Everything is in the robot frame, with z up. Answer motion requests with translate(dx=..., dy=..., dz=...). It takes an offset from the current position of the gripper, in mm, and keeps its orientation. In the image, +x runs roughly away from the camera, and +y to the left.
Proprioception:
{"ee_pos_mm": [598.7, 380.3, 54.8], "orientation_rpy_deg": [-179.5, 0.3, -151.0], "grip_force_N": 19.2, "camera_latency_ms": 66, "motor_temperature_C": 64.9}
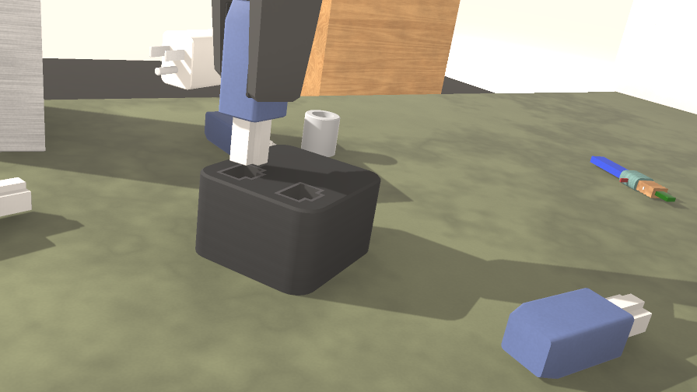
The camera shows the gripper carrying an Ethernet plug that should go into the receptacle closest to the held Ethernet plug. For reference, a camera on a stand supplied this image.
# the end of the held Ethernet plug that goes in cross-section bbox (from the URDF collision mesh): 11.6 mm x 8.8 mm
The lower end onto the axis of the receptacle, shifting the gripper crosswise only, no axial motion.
translate(dx=-2.6, dy=1.7, dz=0.0)
